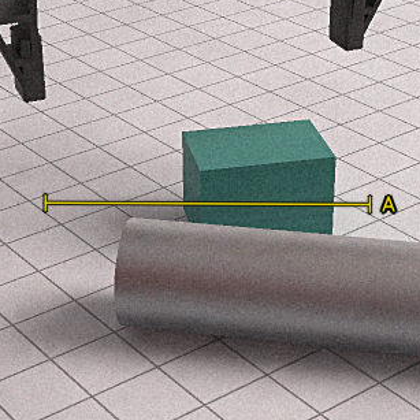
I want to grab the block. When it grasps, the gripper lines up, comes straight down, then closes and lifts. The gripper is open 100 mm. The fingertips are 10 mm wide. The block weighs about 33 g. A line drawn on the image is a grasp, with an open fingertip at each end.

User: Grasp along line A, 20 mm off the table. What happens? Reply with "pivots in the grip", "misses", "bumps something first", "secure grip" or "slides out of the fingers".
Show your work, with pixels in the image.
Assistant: Open fingertips: (45, 202) and (369, 204)
Way in: clear.
The fingers overlap it by 9 mm from their tips.
They meet a corner or a slope.
That's too steep for friction to hold.
Answer: slides out of the fingers
